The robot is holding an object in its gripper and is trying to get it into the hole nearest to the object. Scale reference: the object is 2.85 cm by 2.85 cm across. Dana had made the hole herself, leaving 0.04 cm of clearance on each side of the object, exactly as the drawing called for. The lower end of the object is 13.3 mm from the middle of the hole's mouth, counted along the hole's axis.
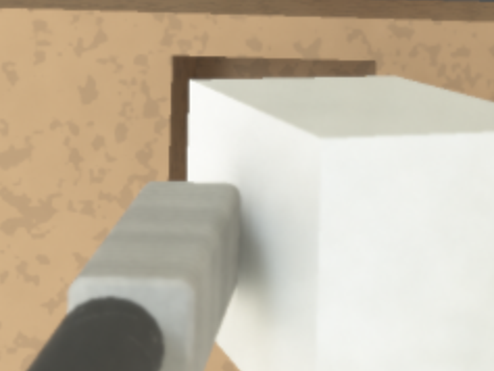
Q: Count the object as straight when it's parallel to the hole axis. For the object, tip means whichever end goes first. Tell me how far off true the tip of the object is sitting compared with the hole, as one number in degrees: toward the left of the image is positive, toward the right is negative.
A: 22.1°
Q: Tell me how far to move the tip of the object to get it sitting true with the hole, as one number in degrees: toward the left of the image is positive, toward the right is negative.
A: -22.1°
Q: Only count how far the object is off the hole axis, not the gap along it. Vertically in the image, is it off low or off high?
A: Low
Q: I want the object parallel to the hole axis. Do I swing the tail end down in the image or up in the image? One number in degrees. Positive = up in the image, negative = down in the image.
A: -2.0
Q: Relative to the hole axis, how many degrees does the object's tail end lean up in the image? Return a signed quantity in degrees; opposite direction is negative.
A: 2.0
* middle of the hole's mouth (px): [271, 160]
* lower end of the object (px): [292, 185]
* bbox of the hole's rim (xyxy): [165, 55, 376, 265]
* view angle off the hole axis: 13.0°
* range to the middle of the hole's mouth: 19.7 cm
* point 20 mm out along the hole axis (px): [254, 192]
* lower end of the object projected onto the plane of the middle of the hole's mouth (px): [301, 164]
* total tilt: 22.2°
